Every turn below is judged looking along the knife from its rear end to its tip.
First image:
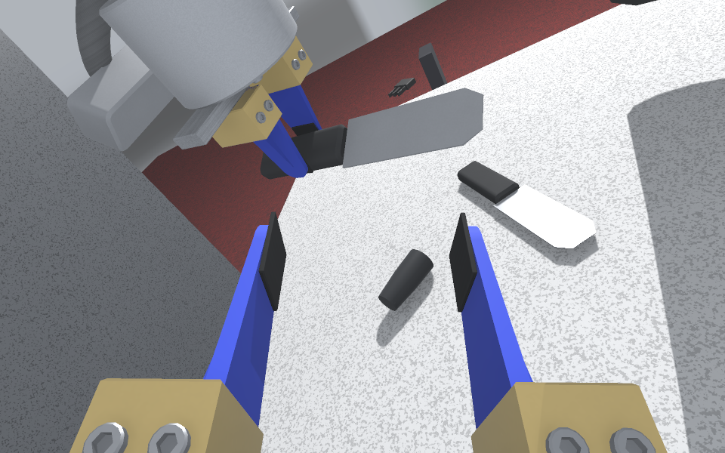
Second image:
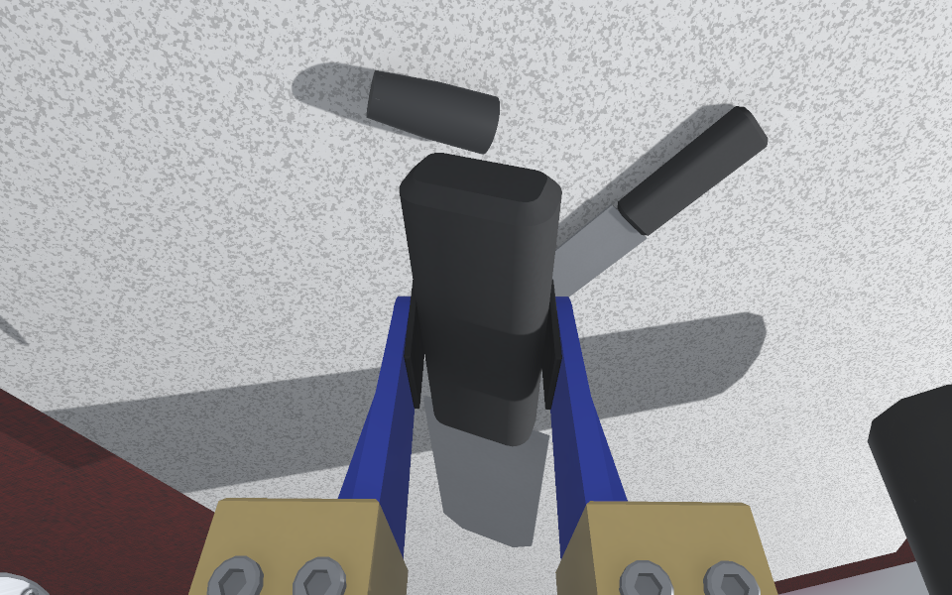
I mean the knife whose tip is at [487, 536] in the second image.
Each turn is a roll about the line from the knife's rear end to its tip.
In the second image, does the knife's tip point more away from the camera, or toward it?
Away
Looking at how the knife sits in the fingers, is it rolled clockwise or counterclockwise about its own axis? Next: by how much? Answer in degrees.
19.9 degrees clockwise
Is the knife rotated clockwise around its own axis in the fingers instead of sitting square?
Yes
